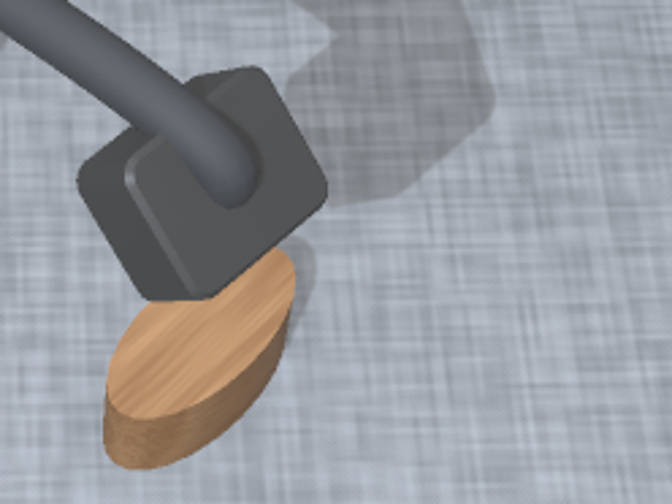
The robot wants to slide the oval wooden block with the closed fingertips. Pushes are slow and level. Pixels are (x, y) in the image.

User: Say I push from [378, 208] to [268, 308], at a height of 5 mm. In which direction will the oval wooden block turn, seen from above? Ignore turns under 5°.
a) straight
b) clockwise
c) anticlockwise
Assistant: a
